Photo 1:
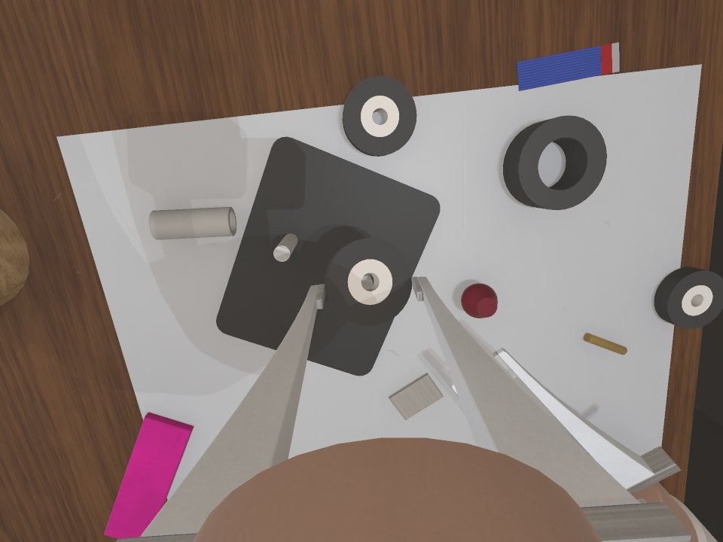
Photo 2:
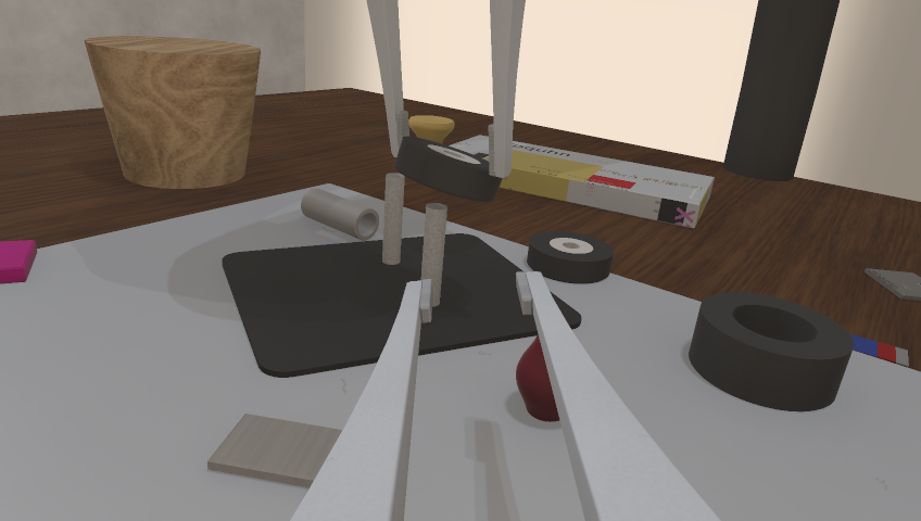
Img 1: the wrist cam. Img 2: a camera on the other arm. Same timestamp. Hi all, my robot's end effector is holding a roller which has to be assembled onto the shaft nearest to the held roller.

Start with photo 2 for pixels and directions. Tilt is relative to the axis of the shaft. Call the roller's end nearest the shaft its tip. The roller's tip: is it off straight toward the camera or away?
Toward, by 5°.
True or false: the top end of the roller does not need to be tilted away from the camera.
True
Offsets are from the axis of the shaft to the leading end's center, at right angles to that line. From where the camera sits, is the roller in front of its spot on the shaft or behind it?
behind
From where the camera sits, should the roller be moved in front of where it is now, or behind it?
in front
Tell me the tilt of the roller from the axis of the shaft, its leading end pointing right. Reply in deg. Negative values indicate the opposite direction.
-14
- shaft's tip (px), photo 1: (364,283)
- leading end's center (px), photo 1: (365,281)
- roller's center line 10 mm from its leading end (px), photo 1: (370,281)
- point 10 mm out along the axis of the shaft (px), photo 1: (366,289)
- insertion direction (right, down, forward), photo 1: [-0.07, -0.25, 0.97]
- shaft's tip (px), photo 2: (436,206)
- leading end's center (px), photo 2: (444,183)
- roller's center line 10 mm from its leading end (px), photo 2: (453,156)
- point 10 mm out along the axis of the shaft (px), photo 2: (438,179)
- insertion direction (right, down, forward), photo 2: [-0.09, 0.92, 0.38]
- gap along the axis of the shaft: 8 mm
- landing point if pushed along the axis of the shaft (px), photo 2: (442,204)
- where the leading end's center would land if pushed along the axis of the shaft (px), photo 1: (364,276)
